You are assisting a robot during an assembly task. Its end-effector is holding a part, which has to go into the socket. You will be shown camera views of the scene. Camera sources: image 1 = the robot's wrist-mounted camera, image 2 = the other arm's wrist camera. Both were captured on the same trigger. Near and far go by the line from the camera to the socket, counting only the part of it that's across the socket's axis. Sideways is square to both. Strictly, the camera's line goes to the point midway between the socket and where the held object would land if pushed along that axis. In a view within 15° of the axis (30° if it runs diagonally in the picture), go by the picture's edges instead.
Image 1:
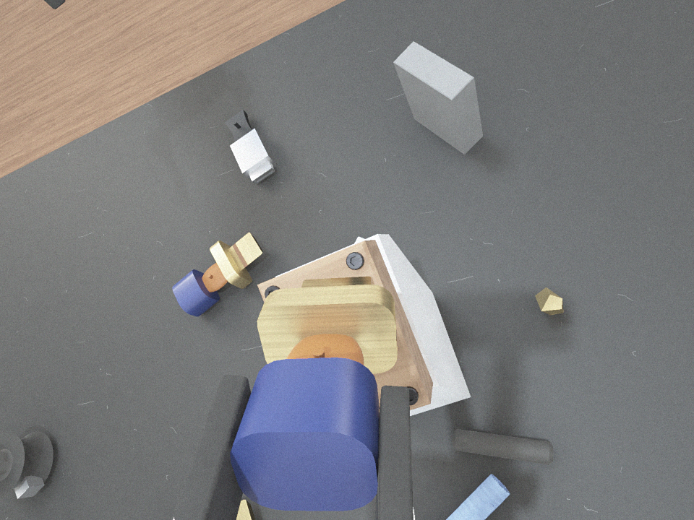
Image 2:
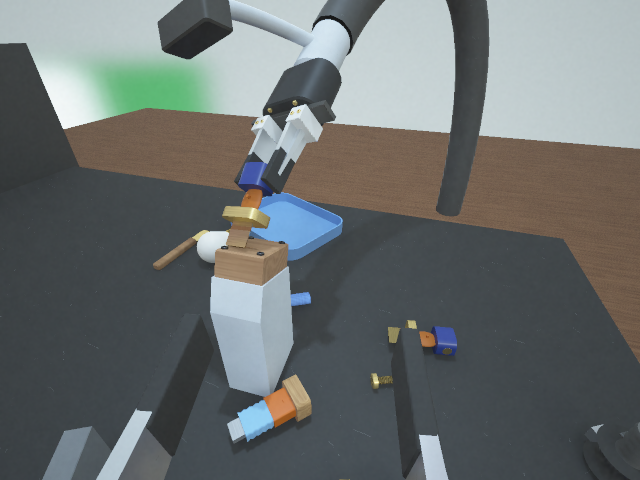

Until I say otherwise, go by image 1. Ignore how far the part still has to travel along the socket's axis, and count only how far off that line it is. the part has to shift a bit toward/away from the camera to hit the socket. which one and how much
away, 6.4 mm

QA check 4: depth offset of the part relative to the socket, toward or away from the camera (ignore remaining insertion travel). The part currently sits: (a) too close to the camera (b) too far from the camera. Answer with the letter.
a

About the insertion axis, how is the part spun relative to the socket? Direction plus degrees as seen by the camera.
CW 20.2°

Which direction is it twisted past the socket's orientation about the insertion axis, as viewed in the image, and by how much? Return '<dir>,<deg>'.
clockwise,20.2

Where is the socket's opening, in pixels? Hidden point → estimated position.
x=336, y=313

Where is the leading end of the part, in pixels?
x=337, y=283

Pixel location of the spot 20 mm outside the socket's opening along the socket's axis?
x=321, y=324

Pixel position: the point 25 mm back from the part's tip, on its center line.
x=330, y=326

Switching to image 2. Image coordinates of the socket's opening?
x=247, y=247

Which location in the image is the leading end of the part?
x=236, y=246

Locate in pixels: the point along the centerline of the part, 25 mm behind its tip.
x=245, y=220

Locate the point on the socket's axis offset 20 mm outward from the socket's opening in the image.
x=248, y=225

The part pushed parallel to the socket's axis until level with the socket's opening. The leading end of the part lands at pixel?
x=236, y=249

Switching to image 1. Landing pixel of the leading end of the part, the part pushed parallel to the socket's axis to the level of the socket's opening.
x=339, y=282

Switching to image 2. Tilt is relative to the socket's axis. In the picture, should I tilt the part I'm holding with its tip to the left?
No

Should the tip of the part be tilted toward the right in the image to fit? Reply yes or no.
yes
